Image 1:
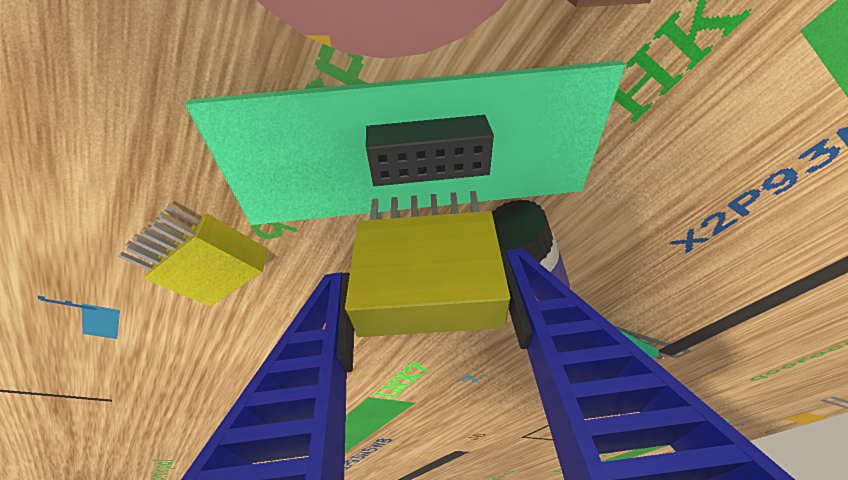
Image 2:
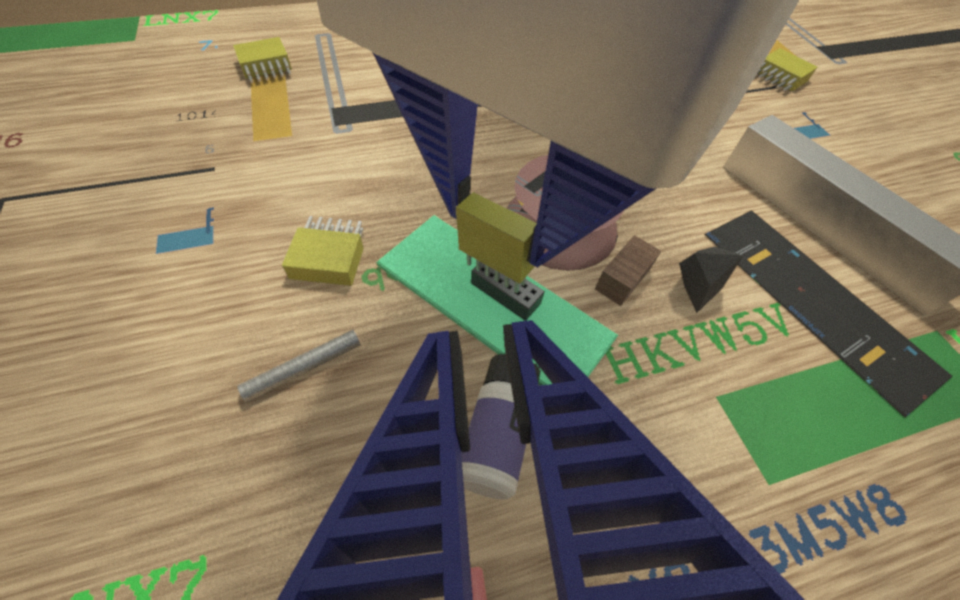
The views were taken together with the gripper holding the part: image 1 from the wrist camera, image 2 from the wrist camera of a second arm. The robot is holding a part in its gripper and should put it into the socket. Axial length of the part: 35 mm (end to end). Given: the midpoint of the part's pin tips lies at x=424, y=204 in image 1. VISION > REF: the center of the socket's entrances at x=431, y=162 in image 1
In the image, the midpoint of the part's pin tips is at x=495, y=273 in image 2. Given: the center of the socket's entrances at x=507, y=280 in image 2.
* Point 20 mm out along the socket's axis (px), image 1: x=440, y=213
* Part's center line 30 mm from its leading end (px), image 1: x=428, y=299
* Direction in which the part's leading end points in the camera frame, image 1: [-0.02, -0.73, 0.68]
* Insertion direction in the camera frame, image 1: [-0.10, -0.72, 0.68]
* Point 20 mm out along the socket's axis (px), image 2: x=512, y=252
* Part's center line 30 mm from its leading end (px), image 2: x=497, y=224
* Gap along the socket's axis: 9 mm
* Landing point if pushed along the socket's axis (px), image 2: x=494, y=285
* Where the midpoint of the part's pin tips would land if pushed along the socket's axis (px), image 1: x=421, y=183
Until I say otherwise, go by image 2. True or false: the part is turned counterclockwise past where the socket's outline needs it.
True
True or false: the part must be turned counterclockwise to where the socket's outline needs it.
False
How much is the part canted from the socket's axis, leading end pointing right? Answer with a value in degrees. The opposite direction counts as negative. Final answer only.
4
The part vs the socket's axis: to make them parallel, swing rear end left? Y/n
No
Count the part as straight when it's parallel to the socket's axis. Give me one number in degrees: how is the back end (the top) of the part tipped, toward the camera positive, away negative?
-2°
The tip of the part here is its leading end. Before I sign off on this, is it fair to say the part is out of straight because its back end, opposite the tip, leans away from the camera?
Yes
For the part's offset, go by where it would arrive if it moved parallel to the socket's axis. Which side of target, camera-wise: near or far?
Near.
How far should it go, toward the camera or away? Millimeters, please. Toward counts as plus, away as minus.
-4 mm
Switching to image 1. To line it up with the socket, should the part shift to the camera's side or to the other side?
the camera's side
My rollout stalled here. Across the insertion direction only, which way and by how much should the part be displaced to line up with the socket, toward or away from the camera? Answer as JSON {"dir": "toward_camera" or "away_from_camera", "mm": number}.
{"dir": "toward_camera", "mm": 6}
